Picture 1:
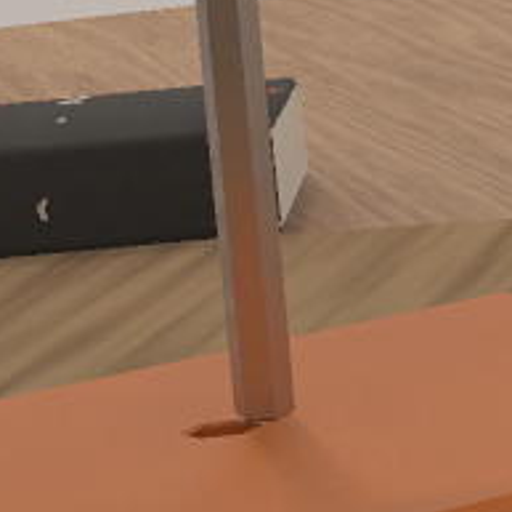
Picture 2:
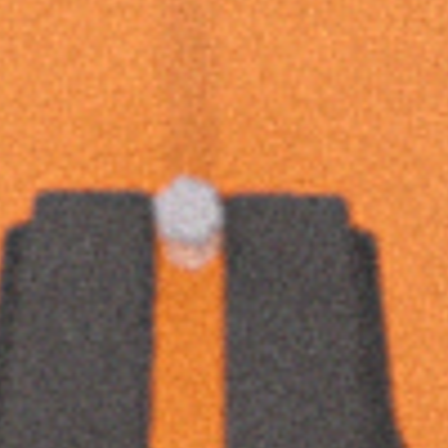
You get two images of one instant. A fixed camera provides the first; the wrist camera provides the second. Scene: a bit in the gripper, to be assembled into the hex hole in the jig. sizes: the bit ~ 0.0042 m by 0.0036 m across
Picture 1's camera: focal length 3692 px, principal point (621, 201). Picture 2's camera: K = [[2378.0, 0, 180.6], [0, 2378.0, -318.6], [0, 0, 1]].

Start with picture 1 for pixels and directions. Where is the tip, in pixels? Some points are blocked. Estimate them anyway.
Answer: (265, 414)
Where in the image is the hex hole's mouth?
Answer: (220, 429)
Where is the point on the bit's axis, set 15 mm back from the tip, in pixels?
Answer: (245, 201)
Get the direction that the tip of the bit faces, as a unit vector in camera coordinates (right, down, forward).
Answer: [0.07, 0.97, 0.25]
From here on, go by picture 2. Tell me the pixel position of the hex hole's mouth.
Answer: (233, 225)
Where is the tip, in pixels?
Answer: (191, 242)
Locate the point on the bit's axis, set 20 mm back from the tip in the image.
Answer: (190, 231)
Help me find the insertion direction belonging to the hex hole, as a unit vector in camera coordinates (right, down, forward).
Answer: [0.00, 0.17, 0.99]
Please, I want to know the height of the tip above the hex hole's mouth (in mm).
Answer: 0.3
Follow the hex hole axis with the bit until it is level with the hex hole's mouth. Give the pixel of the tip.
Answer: (191, 242)
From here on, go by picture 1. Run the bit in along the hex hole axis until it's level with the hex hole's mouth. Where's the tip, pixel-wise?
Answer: (265, 419)
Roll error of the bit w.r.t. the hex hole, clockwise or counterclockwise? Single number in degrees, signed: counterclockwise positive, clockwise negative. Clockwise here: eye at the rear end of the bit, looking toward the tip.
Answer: -10
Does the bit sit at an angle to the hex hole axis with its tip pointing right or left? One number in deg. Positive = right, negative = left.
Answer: -1
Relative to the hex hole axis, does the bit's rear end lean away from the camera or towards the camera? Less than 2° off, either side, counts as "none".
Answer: towards
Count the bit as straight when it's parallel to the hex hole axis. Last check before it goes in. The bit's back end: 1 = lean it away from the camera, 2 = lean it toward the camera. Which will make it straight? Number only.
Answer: 1
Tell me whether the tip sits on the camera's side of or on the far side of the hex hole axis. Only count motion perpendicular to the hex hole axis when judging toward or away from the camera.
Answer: far side
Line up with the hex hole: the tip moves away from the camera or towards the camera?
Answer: towards
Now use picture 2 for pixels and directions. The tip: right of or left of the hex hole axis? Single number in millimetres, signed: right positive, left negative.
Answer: -3.3
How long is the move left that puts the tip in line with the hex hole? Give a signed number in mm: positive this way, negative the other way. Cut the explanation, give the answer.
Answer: -3.3
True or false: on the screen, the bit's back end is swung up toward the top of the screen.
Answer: True
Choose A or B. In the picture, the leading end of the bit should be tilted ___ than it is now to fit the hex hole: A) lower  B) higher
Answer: B
